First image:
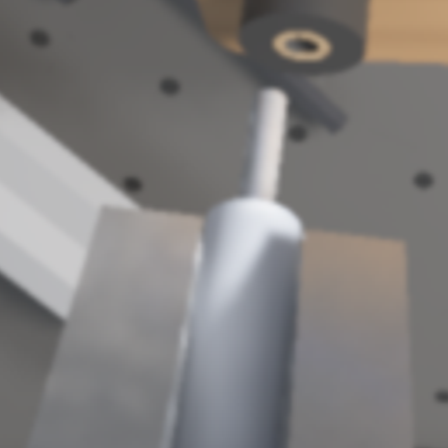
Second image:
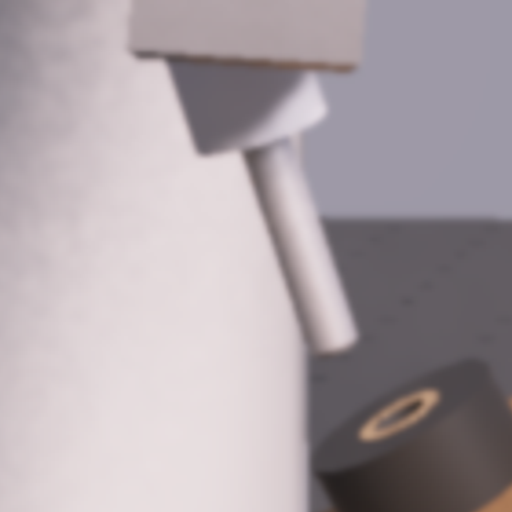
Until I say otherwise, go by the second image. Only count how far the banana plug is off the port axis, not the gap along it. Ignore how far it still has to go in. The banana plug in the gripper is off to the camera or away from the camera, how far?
Away from the camera, 3.3 mm.

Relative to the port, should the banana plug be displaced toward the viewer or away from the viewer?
Toward the viewer

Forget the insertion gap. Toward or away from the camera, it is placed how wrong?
Too far away from the camera

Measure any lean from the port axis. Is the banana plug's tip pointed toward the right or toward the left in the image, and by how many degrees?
Toward the left, 11°

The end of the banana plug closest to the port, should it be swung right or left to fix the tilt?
It should be swung right.

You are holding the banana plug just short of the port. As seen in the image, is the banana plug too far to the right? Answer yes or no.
No

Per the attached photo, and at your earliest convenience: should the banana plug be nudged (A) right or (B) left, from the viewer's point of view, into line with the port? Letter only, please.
A
